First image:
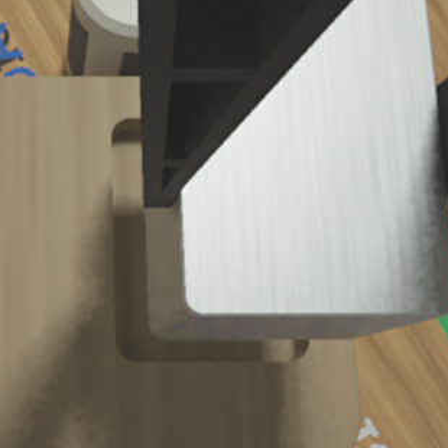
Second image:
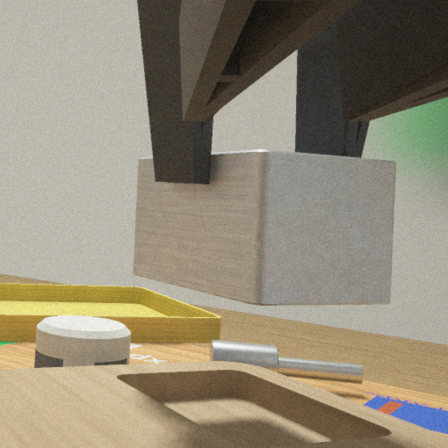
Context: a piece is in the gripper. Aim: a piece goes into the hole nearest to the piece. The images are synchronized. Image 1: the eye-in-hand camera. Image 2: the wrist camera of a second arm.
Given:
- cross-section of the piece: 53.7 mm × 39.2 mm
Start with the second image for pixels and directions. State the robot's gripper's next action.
It's lined up and straight, so guide it straight in.

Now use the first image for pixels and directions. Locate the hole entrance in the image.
[207, 235]

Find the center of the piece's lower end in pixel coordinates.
[246, 200]

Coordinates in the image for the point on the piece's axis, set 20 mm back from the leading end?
[281, 165]

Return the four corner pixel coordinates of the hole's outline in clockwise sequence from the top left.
[110, 117], [293, 117], [310, 361], [115, 361]

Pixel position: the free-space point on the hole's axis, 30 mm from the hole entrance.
[244, 197]

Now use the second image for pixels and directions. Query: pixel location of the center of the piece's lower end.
[248, 287]

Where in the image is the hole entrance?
[240, 401]

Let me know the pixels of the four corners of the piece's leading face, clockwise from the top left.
[131, 274], [244, 275], [392, 304], [255, 305]

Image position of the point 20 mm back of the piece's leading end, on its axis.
[252, 209]

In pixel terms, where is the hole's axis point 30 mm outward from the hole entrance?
[245, 282]

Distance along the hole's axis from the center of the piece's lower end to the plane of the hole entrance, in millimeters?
28.8 mm

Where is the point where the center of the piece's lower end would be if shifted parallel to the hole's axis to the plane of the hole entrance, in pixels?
[243, 401]

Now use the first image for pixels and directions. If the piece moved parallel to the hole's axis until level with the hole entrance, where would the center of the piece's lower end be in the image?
[211, 236]

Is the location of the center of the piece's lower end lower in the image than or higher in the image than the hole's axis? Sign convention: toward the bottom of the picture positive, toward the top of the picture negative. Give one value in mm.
0.2
